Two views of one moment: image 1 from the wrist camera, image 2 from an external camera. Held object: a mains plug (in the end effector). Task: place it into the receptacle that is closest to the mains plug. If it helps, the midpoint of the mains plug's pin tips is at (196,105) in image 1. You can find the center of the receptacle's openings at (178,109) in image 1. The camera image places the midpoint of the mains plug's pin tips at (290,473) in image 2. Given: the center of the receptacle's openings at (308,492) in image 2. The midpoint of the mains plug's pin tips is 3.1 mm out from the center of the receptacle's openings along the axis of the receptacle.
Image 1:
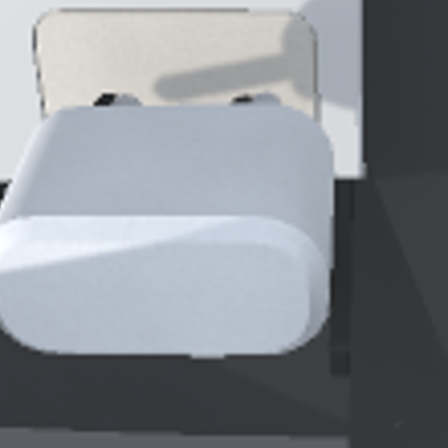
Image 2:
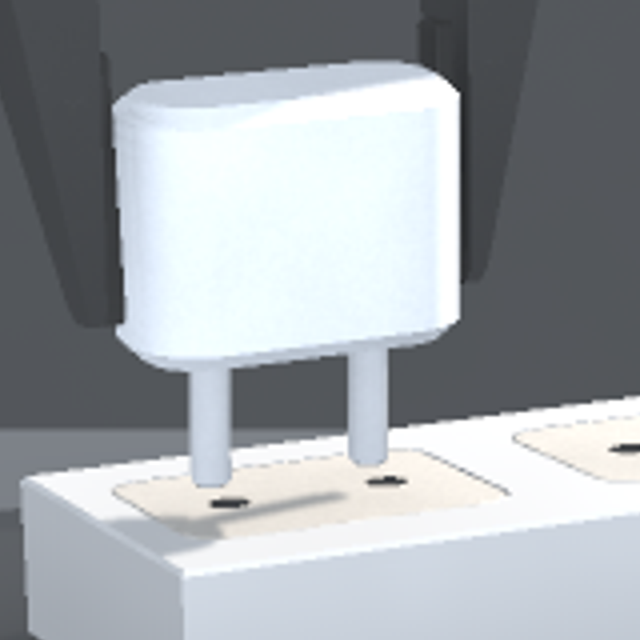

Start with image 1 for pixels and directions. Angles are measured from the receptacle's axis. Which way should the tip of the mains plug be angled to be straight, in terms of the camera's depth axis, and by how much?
Toward the camera, 4°

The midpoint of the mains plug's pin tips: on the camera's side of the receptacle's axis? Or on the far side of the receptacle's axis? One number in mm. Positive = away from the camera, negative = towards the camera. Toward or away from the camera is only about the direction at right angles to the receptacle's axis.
-3.2

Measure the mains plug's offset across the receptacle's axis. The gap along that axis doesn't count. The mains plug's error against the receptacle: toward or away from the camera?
Toward
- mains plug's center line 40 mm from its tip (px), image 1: (153,277)
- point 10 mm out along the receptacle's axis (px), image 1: (168,150)
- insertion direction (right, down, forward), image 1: [-0.05, -0.47, 0.88]
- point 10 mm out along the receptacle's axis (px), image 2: (305,405)
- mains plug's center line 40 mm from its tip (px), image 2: (286,120)
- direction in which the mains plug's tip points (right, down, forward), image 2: [-0.01, 0.96, 0.29]
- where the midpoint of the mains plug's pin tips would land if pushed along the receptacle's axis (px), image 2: (291,500)
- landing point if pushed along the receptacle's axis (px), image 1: (199,93)
